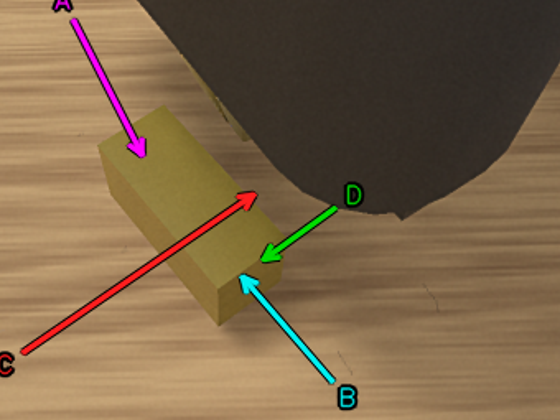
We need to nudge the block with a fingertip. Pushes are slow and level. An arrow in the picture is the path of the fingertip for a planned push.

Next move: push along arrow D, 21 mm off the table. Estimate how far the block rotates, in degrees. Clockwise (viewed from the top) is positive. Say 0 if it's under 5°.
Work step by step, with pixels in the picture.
The push goes from [334, 208] to [264, 259].
In the picture, it goes mostly left.
The center of mass is at [190, 214]. Projected to the push's height, it's at [189, 198].
The push's line passes below the center of mass.
Pushing left, below the center of mass, turns it clockwise.
Answer: 20
